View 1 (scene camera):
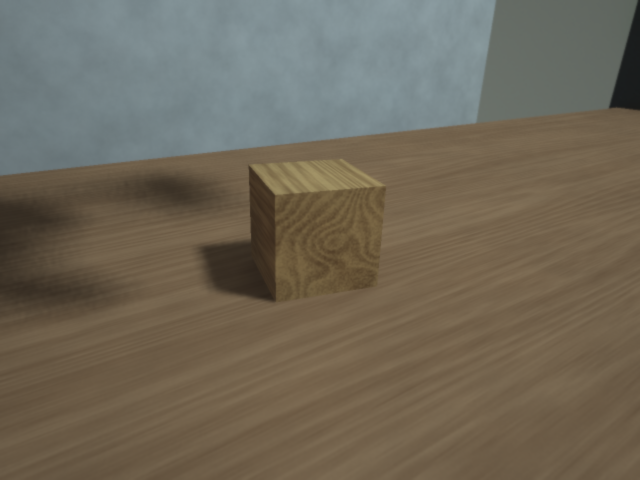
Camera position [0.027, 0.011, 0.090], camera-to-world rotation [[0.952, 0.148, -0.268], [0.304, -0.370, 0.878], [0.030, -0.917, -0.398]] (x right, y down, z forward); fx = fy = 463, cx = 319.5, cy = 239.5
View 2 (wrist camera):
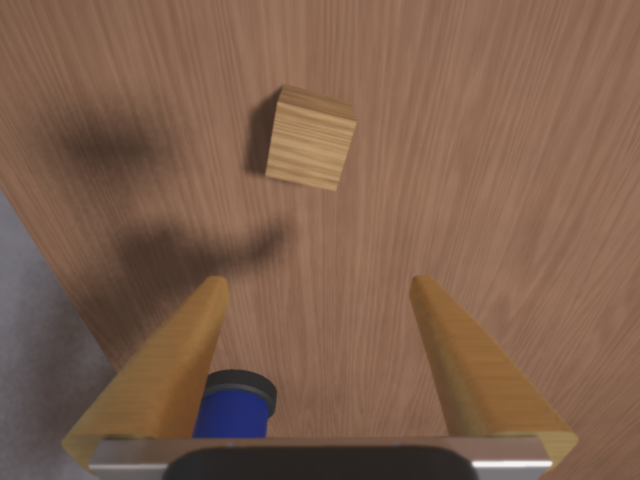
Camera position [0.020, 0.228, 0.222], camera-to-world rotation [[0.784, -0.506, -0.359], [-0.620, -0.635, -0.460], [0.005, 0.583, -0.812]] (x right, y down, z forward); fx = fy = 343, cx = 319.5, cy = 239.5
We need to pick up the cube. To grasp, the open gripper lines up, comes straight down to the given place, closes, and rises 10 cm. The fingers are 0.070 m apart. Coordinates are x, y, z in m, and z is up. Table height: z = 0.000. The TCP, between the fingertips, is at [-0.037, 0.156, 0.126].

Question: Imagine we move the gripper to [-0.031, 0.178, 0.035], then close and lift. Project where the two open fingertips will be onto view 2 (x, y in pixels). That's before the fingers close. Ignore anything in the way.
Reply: [242, 148] and [366, 147]

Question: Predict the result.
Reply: It's held firmly, and lifts cleanly.
